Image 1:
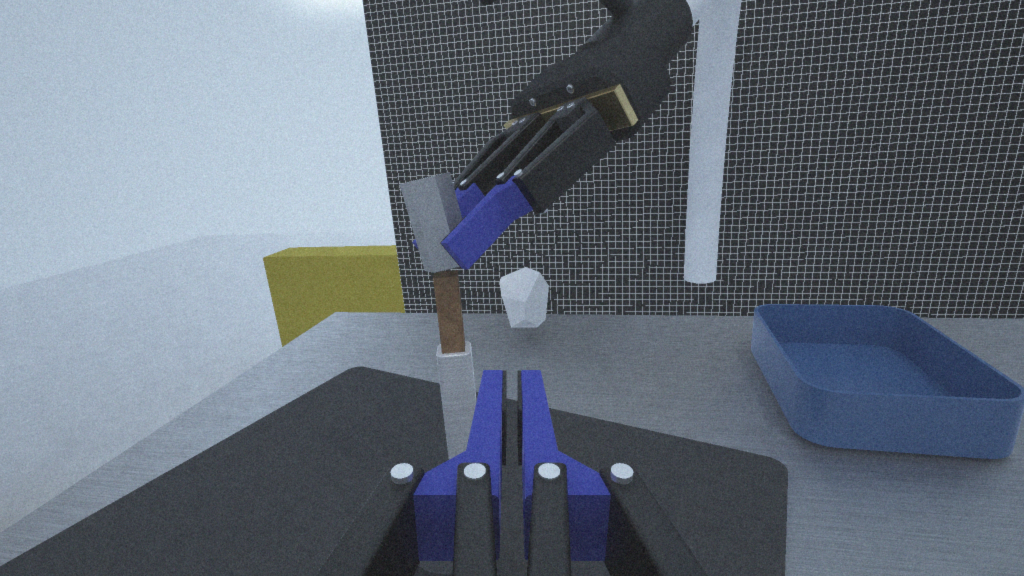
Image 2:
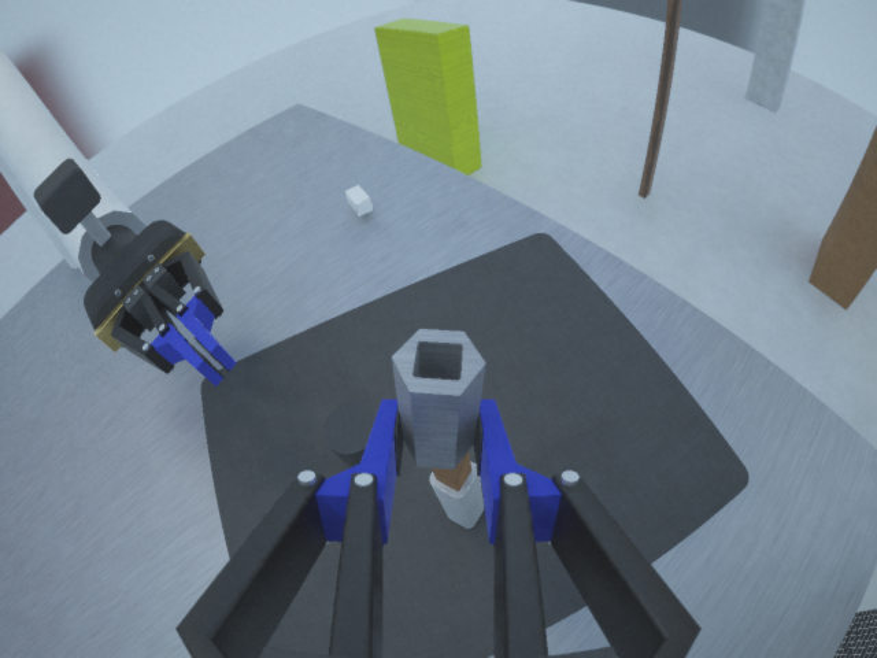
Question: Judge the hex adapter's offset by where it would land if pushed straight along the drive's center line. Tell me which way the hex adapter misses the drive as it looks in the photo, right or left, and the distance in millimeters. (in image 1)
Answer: Right, 2.1 millimeters
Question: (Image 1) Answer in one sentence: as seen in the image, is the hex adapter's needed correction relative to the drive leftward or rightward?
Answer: Its needed correction is leftward.
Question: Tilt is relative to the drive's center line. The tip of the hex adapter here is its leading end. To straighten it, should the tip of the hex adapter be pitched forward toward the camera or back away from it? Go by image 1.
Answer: The tip should be pitched back away from the camera.
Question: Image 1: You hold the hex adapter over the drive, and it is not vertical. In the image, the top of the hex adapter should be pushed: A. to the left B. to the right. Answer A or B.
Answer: B
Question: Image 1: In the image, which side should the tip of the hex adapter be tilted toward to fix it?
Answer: Left
